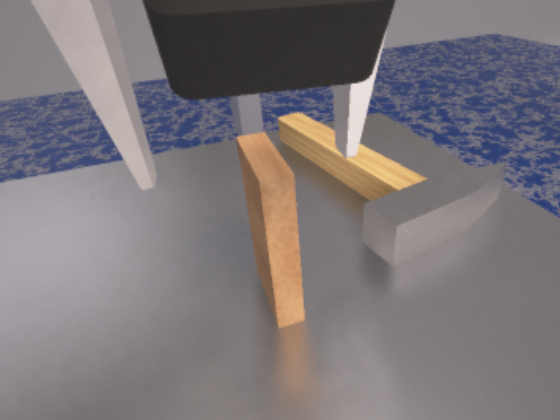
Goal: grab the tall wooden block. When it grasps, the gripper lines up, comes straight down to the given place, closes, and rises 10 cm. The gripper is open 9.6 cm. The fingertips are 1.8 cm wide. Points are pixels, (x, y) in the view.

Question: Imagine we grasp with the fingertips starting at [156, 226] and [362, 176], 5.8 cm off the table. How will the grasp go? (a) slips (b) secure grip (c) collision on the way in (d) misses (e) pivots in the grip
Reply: b
